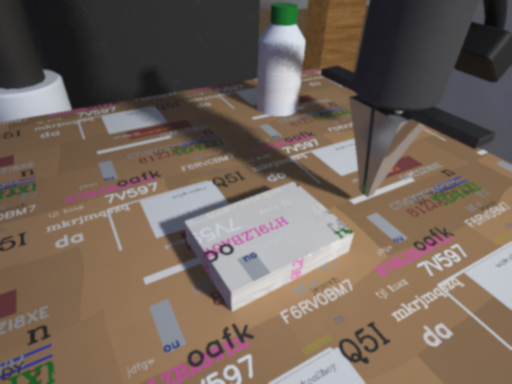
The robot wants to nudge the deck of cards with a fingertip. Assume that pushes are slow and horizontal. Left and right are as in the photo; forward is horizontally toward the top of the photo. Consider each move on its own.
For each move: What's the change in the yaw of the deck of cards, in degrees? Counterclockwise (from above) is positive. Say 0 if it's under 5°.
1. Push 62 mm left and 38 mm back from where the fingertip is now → 0
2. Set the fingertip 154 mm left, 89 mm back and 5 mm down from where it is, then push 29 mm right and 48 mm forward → -15
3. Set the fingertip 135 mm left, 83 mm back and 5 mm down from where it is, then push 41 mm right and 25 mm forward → 0
